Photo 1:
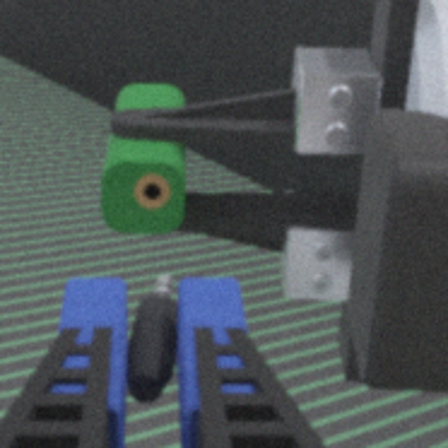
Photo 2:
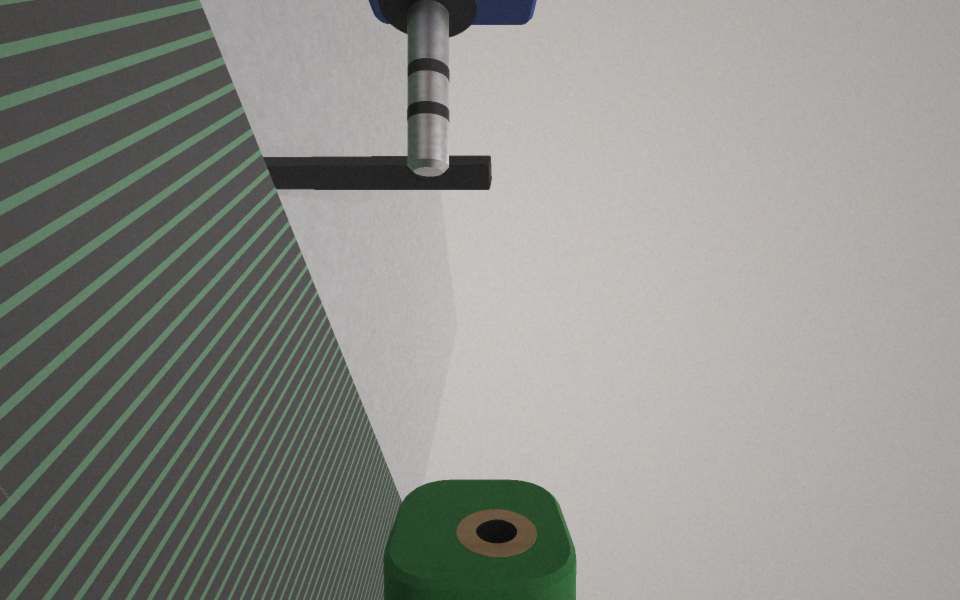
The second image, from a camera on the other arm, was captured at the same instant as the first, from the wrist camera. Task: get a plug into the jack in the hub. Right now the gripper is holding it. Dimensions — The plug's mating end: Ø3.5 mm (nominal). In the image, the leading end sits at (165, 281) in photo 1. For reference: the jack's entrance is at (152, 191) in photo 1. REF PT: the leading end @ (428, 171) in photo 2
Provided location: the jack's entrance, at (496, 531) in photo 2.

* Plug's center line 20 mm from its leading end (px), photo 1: (156, 330)
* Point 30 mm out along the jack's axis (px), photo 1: (148, 246)
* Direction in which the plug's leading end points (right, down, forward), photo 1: [0.10, -0.47, 0.88]
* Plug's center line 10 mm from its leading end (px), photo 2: (428, 55)
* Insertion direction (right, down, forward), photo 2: [0.00, 1.00, 0.05]
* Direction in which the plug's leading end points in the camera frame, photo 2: [0.00, 1.00, -0.02]
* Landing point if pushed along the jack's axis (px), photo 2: (430, 554)
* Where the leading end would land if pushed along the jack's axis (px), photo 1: (167, 217)

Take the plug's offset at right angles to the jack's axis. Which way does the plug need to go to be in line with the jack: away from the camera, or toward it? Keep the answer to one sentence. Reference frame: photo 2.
It needs to go away from the camera.

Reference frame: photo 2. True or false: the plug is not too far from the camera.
True

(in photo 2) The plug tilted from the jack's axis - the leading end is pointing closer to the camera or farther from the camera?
Closer

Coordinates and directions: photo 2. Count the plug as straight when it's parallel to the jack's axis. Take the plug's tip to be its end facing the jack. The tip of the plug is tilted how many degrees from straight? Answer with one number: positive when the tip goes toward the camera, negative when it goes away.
+4°

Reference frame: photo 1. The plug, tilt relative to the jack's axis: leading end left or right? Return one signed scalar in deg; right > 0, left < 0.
4

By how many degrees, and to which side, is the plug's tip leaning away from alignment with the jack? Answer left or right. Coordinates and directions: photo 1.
4 degrees, right
